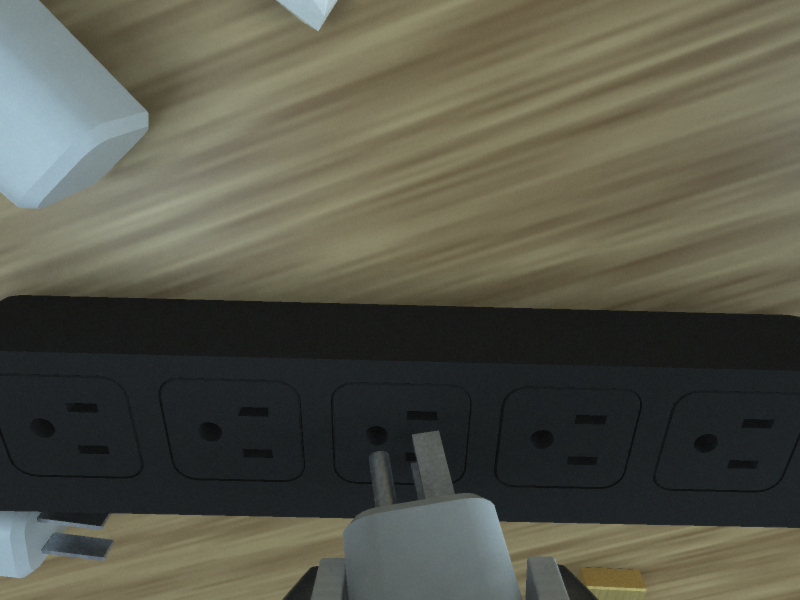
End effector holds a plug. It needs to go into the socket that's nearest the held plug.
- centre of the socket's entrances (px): (400, 436)
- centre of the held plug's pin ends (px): (403, 450)
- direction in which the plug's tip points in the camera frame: [-0.18, -0.69, 0.70]
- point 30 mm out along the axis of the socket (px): (397, 535)
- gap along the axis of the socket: 5 mm
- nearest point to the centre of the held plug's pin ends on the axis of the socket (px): (400, 449)
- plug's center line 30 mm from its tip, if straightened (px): (400, 557)

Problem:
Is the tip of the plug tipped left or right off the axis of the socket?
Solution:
left

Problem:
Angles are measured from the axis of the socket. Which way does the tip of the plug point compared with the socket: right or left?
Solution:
Left

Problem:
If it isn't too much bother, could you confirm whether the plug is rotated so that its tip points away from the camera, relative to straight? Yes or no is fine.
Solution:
No

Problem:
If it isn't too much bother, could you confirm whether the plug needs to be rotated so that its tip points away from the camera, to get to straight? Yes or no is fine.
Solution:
Yes

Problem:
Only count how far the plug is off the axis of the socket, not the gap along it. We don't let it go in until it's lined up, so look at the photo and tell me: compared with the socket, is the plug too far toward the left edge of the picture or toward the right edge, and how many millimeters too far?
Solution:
Toward the right edge, 1 mm

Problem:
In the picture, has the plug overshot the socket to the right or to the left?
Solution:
It has overshot to the right.

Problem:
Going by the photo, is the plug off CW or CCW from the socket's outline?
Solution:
It's off 2° CCW.

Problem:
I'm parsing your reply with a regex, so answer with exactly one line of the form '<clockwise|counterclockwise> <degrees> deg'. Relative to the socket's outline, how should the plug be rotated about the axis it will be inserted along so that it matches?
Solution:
clockwise 2 deg
